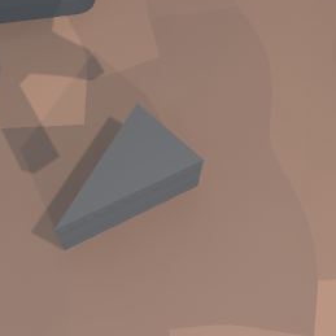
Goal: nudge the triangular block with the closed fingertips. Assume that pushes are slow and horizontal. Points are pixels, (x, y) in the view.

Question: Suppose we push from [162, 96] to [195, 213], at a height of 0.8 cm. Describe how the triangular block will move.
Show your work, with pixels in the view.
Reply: In the view, it goes mostly down.
The center of mass is at [134, 174].
The push's line passes right of the center of mass.
Pushing down, right of the center of mass, turns it clockwise.
Answer: It slides, and turns clockwise by about 25° (seen from above).
